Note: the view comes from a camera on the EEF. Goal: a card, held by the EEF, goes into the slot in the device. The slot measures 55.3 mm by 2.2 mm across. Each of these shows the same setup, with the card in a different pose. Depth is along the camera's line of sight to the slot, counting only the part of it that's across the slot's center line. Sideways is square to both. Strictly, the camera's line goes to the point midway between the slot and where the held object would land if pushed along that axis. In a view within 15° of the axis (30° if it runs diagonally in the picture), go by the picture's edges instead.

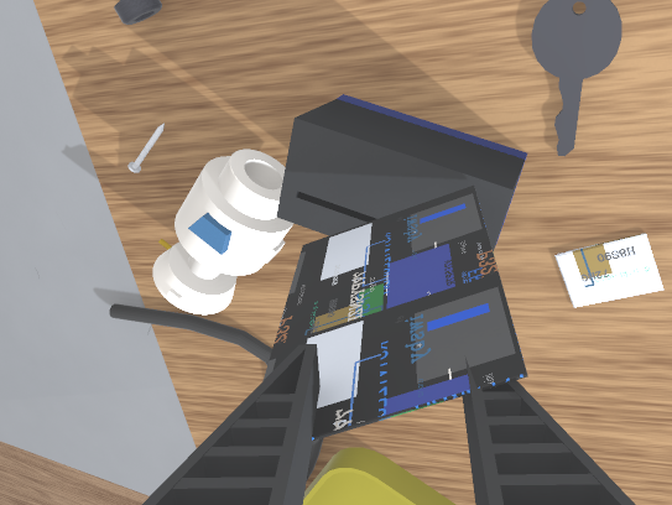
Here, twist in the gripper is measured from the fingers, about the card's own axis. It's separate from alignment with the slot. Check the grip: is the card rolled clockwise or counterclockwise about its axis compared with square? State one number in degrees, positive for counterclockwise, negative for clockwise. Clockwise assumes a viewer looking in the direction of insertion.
20
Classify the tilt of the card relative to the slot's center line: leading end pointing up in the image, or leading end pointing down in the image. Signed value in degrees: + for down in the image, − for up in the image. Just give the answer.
-5
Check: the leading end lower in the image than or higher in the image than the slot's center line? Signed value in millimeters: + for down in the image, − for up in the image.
-4.9

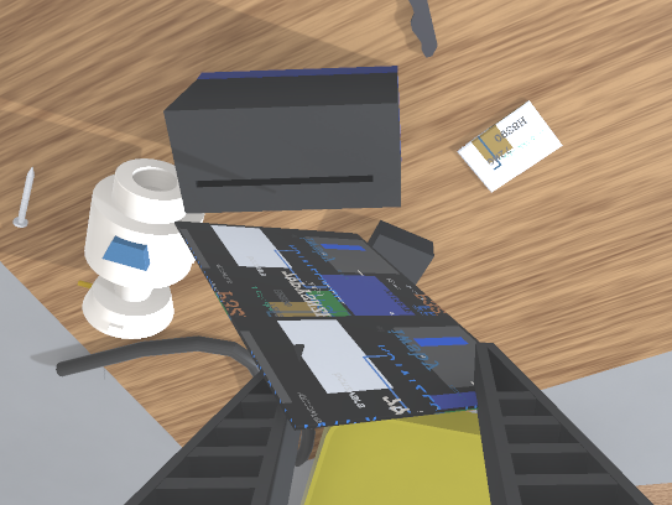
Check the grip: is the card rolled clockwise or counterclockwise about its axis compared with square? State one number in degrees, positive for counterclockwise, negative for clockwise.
-18
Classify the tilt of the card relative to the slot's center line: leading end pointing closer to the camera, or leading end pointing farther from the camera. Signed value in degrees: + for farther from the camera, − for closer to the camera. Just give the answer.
14
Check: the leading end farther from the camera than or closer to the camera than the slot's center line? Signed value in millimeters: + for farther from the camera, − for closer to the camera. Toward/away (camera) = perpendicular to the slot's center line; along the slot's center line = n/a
3.7

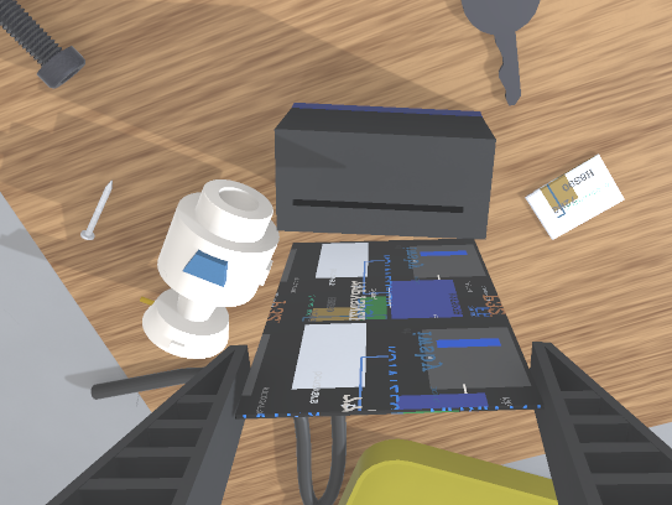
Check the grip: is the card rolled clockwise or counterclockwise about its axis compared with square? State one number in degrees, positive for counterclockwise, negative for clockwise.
0
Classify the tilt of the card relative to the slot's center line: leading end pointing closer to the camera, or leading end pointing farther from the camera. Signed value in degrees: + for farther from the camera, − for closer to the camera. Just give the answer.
2
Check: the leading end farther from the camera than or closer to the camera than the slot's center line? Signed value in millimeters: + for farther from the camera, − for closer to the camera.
4.5

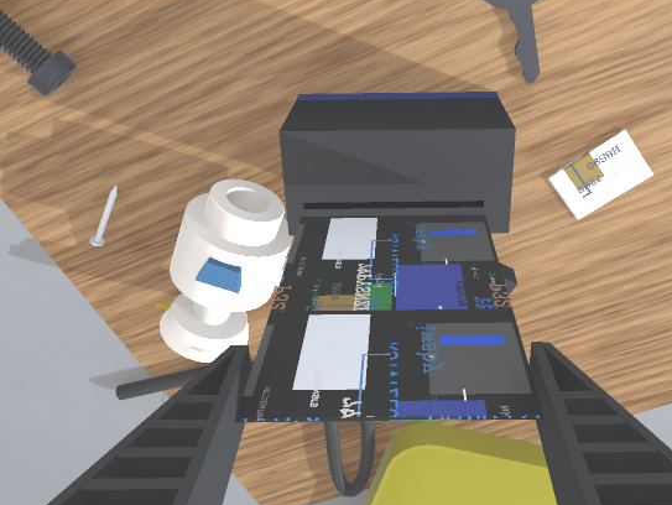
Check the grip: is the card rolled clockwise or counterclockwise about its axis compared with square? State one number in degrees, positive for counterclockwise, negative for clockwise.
0
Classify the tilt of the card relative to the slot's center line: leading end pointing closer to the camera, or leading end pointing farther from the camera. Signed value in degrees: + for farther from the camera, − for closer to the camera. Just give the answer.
0
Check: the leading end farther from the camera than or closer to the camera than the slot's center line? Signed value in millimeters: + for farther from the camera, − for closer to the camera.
0.0

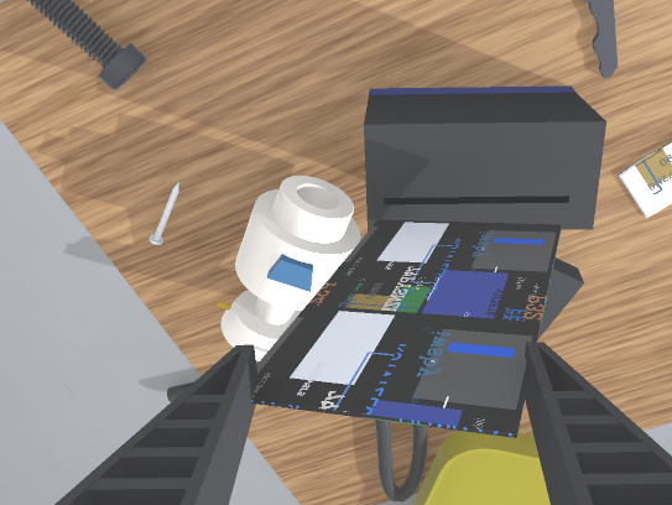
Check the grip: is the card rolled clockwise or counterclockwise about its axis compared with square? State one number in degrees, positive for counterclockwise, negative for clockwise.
5
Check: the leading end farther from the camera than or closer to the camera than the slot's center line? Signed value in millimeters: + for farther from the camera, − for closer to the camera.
2.6

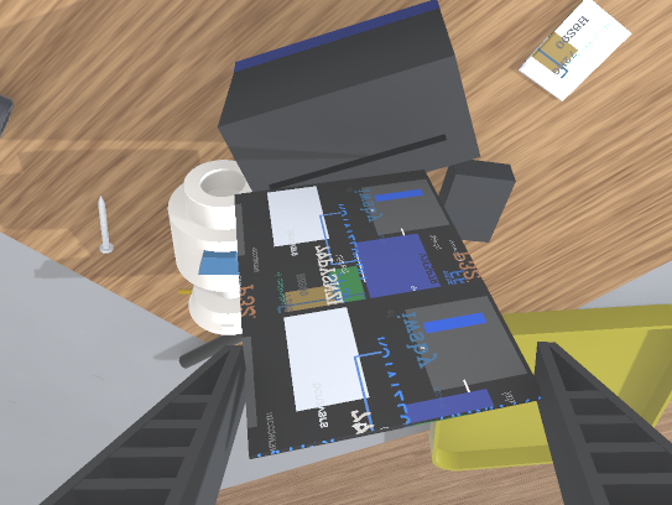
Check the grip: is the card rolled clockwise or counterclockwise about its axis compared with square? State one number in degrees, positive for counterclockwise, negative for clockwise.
0
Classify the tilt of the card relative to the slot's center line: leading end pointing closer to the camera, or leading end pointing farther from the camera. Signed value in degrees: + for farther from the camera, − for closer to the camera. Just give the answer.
4
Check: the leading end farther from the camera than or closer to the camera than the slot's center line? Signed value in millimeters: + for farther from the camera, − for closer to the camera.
-0.4

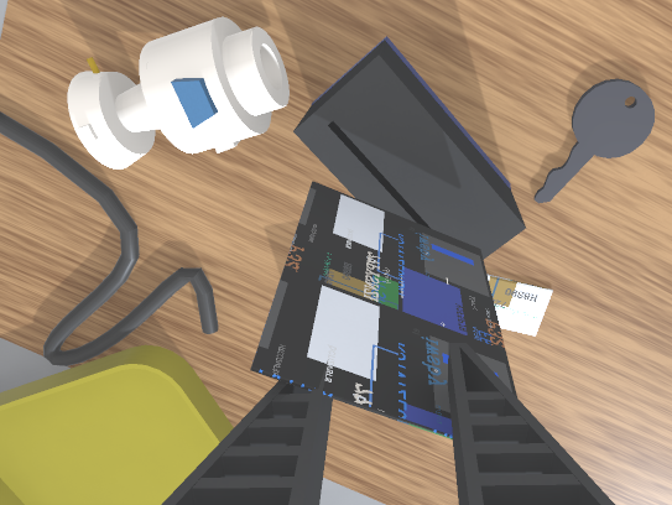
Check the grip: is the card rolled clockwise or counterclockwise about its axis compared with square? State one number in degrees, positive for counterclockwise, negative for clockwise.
-25
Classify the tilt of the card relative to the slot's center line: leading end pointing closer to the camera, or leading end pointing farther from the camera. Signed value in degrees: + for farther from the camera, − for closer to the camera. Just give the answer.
-3
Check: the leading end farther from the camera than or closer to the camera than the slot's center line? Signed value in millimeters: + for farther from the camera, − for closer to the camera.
4.6

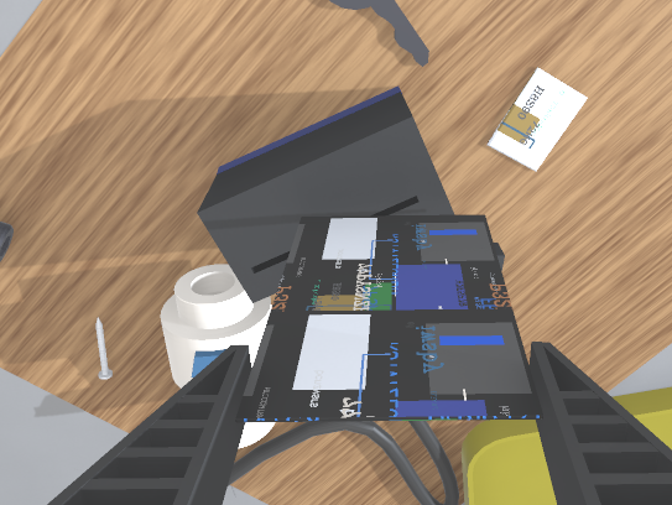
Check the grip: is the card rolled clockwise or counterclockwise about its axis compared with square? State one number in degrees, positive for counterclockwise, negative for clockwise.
0
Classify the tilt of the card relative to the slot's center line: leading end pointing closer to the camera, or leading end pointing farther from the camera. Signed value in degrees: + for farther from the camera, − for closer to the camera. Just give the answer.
-2
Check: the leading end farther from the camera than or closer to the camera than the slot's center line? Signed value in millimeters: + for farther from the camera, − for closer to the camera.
-5.9
